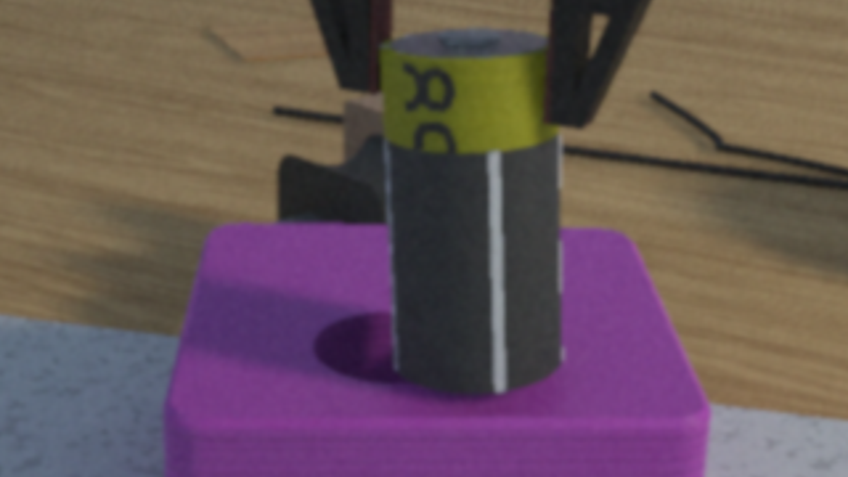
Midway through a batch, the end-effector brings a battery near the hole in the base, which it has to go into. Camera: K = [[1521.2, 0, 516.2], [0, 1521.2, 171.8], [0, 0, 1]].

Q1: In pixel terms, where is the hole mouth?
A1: (398, 345)
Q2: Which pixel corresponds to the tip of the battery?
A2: (478, 361)
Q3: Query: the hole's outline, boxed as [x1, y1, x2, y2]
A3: [313, 311, 482, 384]
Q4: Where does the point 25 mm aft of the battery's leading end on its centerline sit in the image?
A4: (474, 206)
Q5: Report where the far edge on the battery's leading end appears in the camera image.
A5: (478, 331)
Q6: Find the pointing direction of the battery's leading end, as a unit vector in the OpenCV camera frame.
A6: [0.02, 0.96, 0.26]
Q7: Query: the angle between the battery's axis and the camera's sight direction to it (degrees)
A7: 68
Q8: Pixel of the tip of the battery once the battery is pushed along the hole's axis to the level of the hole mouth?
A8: (478, 369)
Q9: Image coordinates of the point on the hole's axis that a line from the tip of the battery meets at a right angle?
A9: (398, 338)
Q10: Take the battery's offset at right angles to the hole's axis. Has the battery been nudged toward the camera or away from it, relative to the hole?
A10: Toward it
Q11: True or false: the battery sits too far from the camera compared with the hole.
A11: False
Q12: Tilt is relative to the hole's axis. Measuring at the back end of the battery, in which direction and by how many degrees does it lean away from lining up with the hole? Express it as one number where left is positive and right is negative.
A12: +4°
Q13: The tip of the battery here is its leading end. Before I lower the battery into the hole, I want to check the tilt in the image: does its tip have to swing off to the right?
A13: No
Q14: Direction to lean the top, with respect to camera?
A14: Toward the camera.
